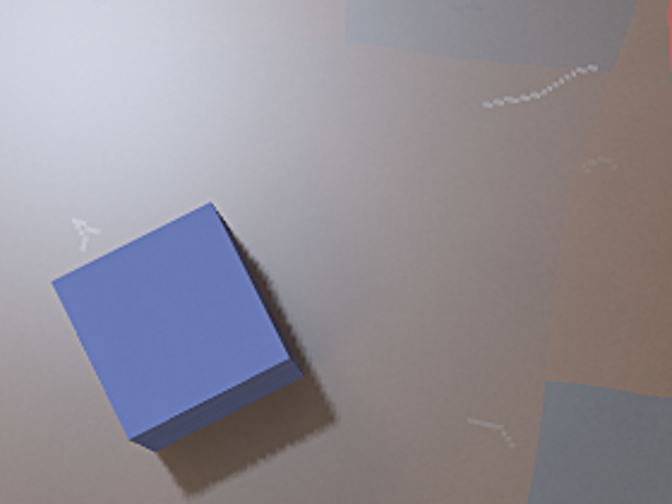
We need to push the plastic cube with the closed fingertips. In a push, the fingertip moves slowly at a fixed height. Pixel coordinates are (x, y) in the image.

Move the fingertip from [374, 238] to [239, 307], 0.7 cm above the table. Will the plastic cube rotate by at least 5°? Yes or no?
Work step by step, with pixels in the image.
In the image, it goes mostly left.
The center of mass is at [182, 330]. Projected to the push's height, it's at [187, 334].
The push's line passes through the center of mass.
Pushing left, through the center of mass, slides it with almost no turn.
Answer: No
